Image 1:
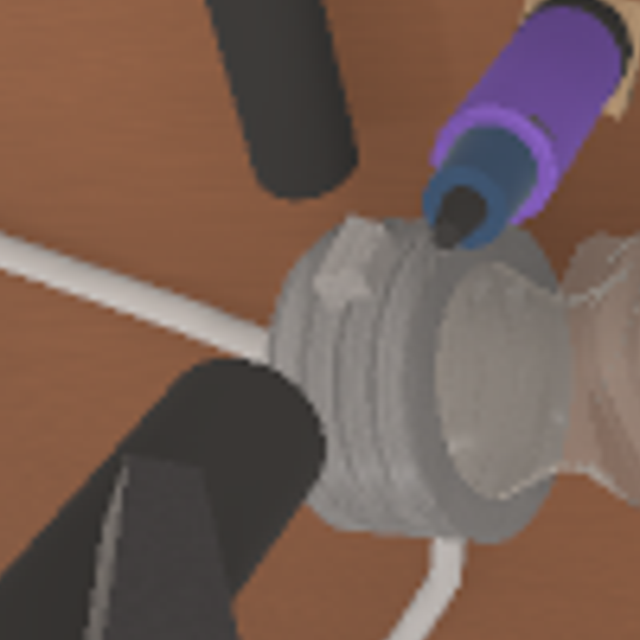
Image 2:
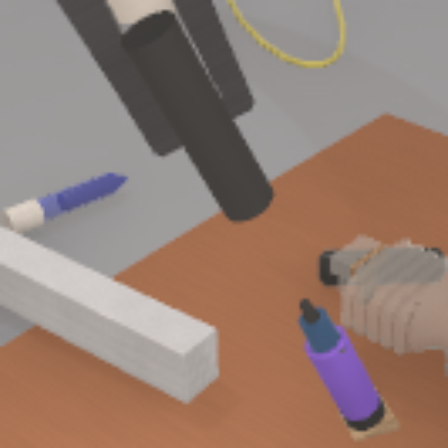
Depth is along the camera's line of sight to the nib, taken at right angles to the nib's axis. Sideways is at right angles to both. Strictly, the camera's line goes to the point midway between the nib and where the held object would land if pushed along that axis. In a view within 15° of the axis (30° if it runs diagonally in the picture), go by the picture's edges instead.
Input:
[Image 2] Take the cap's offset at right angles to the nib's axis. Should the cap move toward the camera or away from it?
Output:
away

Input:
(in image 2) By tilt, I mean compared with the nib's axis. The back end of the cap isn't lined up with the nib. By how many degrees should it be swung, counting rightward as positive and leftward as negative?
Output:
+2°
